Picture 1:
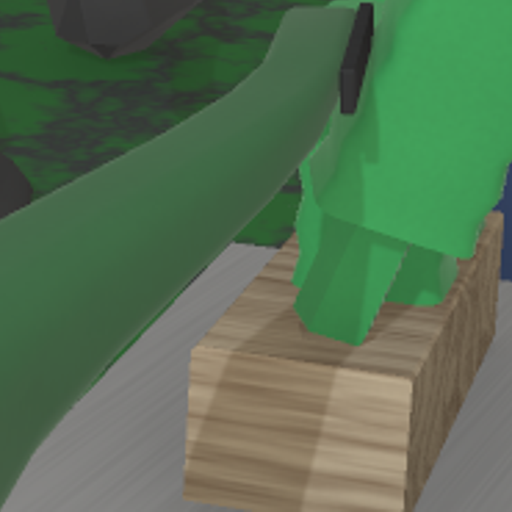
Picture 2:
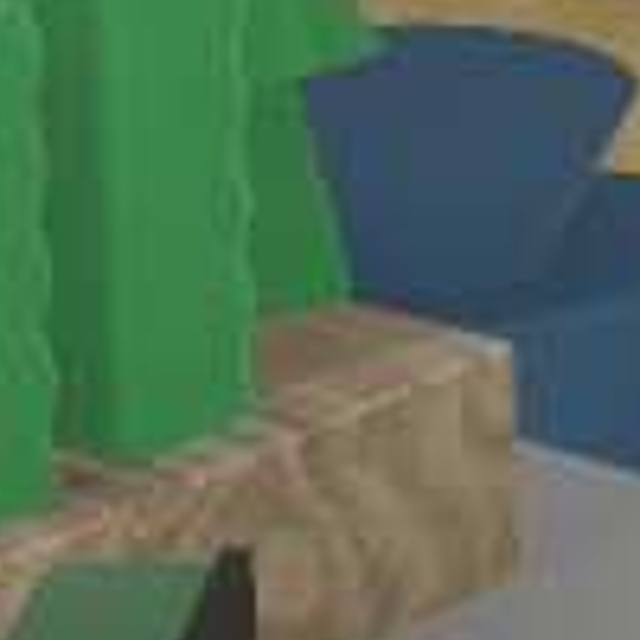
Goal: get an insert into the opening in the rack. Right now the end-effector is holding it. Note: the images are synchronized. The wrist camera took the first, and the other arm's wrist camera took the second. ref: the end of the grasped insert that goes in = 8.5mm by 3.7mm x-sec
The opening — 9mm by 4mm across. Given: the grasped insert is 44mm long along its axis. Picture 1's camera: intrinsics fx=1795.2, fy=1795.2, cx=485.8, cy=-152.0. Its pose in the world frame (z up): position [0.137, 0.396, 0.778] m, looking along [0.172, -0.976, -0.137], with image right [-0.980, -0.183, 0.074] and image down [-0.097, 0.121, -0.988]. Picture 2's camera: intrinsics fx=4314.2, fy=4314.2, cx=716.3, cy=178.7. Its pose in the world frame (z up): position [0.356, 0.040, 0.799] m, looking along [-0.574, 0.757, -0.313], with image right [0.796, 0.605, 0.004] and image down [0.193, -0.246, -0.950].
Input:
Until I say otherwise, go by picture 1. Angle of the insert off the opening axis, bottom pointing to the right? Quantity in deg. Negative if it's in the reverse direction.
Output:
-20
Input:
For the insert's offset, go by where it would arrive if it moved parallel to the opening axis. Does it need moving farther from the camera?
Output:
Yes.
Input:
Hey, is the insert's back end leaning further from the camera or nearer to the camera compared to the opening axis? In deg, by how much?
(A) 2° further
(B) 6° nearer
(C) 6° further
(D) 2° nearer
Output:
B
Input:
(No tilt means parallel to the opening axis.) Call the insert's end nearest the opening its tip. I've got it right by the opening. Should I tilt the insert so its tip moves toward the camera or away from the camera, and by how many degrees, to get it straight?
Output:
Tip toward the camera, 6°
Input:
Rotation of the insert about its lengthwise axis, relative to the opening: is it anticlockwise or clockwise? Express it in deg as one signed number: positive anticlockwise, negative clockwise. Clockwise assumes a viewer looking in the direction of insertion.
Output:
22
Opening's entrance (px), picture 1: (335, 335)
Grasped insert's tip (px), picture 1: (332, 329)
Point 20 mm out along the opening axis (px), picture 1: (348, 142)
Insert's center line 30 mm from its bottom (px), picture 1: (455, 68)
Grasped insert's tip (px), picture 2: (304, 306)
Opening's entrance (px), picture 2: (288, 331)
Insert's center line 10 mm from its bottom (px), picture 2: (261, 156)
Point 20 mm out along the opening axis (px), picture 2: (279, 30)
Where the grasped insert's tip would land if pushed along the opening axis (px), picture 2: (305, 325)
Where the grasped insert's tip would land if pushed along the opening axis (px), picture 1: (331, 341)
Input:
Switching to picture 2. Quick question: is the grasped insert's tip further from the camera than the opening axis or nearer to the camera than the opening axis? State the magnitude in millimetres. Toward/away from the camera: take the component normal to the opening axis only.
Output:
Further, 1.2 mm
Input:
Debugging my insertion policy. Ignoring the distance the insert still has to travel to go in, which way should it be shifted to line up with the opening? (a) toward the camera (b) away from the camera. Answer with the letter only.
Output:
a
